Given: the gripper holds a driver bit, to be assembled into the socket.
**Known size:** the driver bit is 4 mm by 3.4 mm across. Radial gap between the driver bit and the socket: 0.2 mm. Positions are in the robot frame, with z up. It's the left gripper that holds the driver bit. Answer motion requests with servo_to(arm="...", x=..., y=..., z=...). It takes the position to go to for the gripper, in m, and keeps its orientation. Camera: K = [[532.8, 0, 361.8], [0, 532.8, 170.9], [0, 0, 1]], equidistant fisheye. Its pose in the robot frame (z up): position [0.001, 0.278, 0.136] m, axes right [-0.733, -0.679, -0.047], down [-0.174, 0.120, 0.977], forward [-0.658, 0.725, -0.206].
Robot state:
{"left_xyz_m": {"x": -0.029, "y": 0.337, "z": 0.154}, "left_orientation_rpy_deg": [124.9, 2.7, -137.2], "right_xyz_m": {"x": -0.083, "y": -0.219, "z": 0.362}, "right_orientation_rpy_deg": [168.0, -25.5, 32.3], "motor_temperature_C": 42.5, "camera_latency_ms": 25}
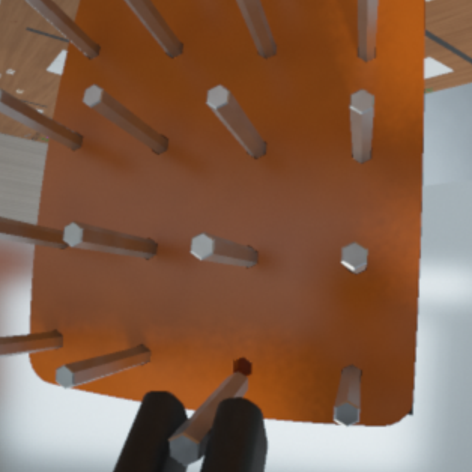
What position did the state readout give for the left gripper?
{"x": -0.029, "y": 0.337, "z": 0.154}
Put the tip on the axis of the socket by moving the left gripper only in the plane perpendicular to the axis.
servo_to(arm="left", x=-0.027, y=0.339, z=0.154)
